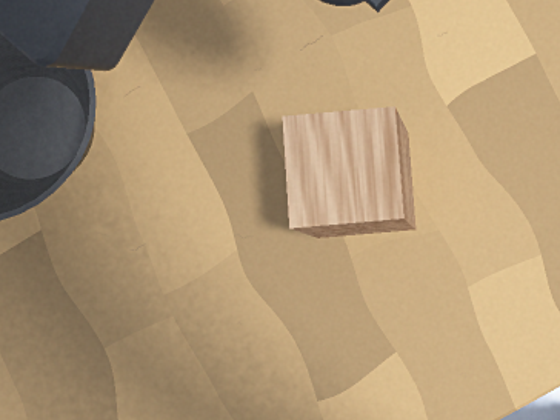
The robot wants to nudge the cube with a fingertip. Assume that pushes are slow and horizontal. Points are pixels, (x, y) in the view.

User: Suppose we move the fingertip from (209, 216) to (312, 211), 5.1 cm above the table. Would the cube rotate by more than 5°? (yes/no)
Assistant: yes
